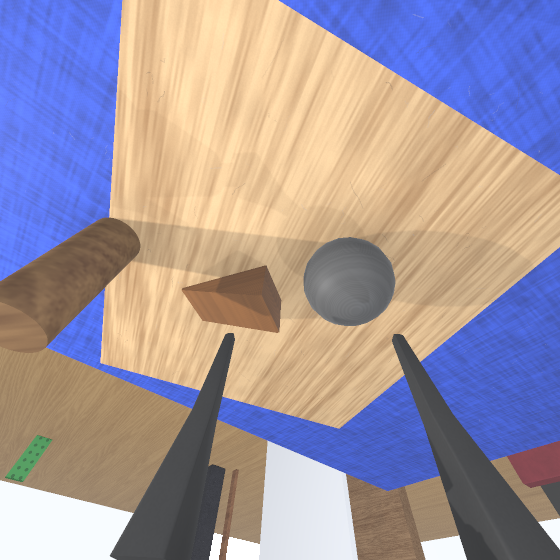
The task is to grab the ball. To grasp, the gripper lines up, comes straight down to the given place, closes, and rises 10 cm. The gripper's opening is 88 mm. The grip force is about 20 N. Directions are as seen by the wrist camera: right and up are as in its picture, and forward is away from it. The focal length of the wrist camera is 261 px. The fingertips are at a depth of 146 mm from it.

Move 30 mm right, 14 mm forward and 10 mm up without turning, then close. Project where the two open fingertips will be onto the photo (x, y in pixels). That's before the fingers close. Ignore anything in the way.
[286, 315] and [432, 315]

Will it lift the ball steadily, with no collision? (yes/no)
no
